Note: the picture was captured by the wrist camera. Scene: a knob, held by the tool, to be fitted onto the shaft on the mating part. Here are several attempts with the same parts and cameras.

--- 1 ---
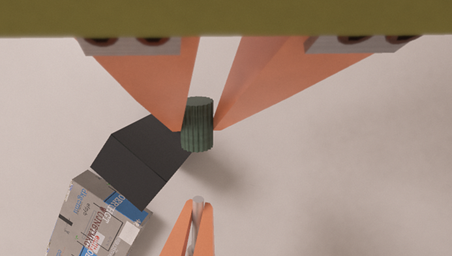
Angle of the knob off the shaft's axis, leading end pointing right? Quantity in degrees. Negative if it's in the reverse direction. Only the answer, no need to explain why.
3
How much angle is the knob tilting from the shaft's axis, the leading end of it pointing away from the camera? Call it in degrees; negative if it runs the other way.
-1
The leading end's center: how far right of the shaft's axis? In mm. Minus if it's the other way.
-1
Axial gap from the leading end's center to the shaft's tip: 25 mm

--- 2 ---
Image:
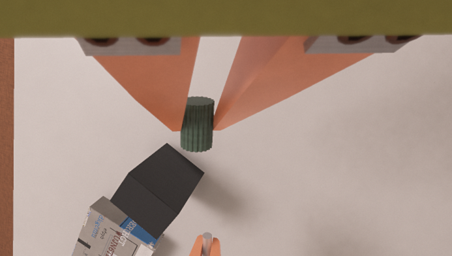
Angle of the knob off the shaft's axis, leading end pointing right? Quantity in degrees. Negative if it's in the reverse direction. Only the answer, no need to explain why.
-2
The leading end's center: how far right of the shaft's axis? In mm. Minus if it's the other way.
-6
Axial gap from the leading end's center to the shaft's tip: 62 mm

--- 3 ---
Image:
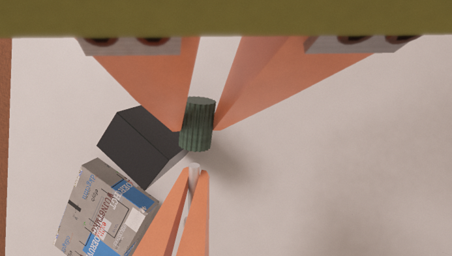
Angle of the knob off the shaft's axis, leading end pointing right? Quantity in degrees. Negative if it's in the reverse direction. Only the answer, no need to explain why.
-4
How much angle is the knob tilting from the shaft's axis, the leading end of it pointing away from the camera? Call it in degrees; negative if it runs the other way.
-2
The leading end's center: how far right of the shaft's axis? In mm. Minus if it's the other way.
0
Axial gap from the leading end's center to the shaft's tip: 11 mm

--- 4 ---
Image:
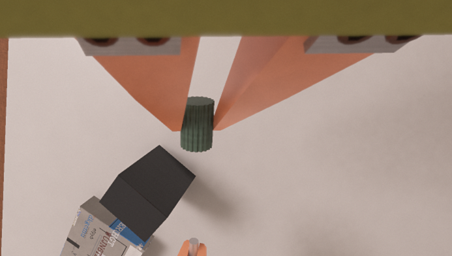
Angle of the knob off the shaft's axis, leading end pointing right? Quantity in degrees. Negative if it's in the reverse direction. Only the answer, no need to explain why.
0
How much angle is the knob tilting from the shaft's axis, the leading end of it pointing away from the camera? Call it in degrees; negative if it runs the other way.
0
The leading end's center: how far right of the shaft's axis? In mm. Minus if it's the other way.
0
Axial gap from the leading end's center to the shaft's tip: 64 mm

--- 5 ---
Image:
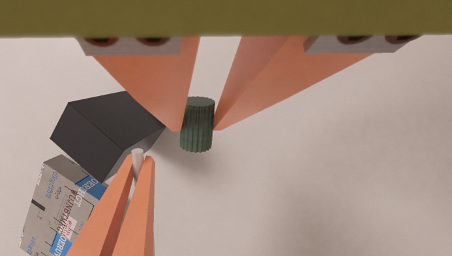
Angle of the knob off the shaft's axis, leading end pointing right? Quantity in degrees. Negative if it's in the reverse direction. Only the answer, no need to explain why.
-1
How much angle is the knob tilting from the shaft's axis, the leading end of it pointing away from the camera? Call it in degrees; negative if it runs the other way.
1
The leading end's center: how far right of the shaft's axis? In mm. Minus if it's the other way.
30
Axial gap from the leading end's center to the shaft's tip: 1 mm

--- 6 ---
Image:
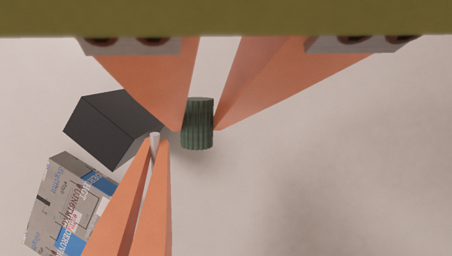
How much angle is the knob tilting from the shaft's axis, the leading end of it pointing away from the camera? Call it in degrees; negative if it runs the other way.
-8
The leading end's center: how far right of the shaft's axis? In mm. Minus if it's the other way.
22
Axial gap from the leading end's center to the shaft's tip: 1 mm
